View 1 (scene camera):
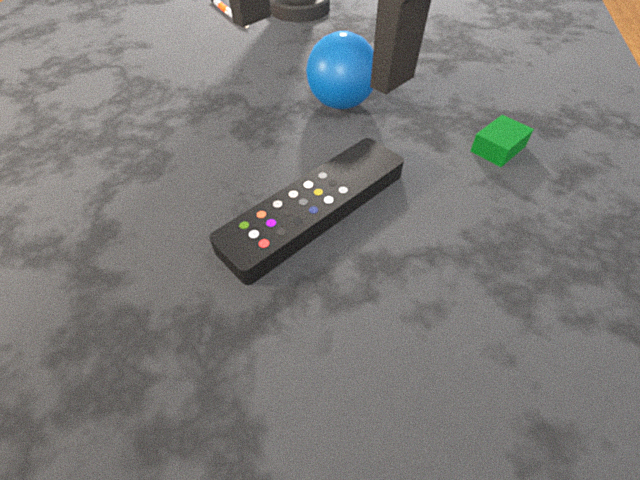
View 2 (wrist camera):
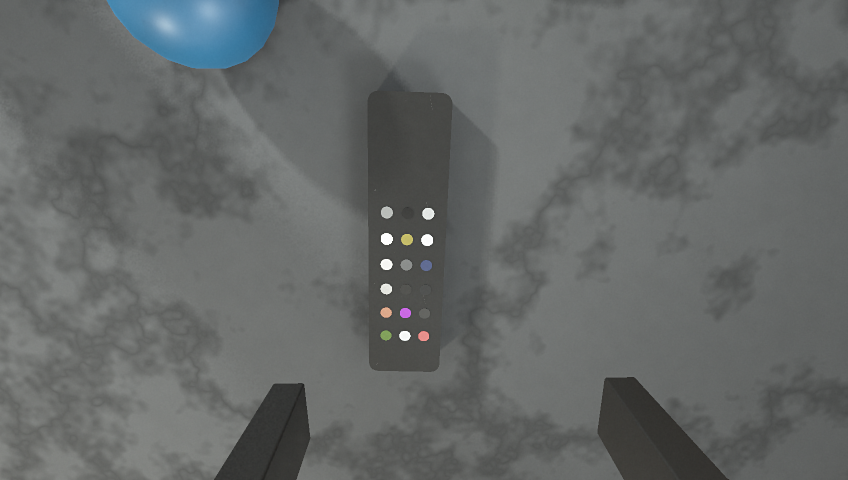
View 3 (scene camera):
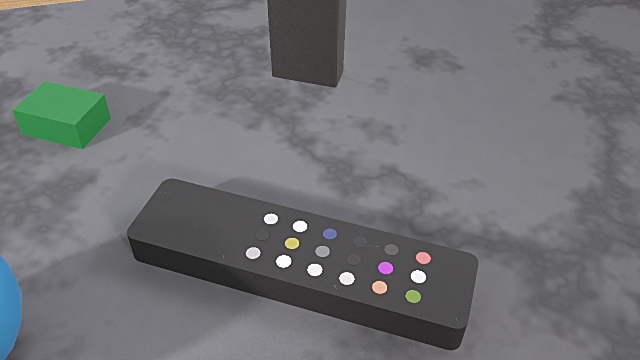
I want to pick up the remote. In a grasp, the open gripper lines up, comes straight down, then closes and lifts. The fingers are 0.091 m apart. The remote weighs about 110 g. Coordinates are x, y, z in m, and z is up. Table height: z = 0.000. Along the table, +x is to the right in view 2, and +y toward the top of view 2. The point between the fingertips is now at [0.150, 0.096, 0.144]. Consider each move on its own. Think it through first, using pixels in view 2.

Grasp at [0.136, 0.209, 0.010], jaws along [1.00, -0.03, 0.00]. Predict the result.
Open fingertips: [327, 62] and [495, 69]
Their height above the table: 0.010 m
Way in: clear.
Between the pads: nothing. They close 0.003 m to the side of it.
Answer: The fingers miss it, and close on air.

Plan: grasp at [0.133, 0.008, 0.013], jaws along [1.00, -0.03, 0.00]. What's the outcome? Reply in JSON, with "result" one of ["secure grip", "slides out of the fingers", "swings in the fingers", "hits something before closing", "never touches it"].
Open fingertips: [342, 384] and [476, 386]
Their height above the table: 0.013 m
Way in: clear.
Between the pads: nothing. They close 0.004 m to the side of it.
Answer: {"result": "never touches it"}

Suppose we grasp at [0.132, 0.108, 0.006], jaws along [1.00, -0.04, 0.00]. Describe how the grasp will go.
Open fingertips: [334, 239] and [480, 244]
Their height above the table: 0.006 m
Way in: clear.
The fingers overlap it by 0.013 m from their tips.
Width at the pads: 0.045 m
Once gripped, the pads press on it head-on.
Weight: about 110 g
Center of mass: [407, 241], 0.002 m horizontally from the middle of where it's gripped
The pads can hold that.
Answer: It's held firmly, and lifts cleanly.
